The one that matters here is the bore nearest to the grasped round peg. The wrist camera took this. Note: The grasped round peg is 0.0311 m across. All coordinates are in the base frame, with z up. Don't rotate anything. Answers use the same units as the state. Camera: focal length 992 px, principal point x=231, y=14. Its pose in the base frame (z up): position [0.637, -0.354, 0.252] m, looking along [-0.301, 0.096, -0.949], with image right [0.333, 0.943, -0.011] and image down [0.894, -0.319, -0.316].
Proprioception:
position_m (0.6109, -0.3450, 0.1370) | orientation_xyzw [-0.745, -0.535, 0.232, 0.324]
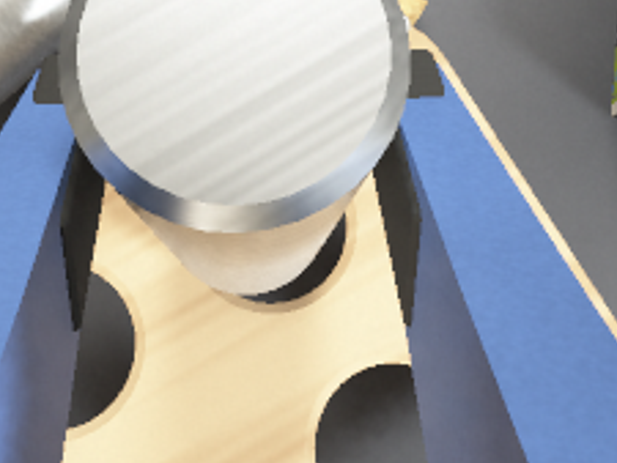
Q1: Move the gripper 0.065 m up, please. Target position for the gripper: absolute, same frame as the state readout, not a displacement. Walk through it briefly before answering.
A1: Now at (0.6109, -0.3450, 0.1370)
Move by (0.0000, 0.0000, 0.0650)
x: 0.6109 + 0.0000 = 0.6109
y: -0.3450 + 0.0000 = -0.3450
z: 0.1370 + 0.0650 = 0.2020
=> (0.6109, -0.3450, 0.2020)
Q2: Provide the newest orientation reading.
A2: [-0.745, -0.535, 0.232, 0.324]
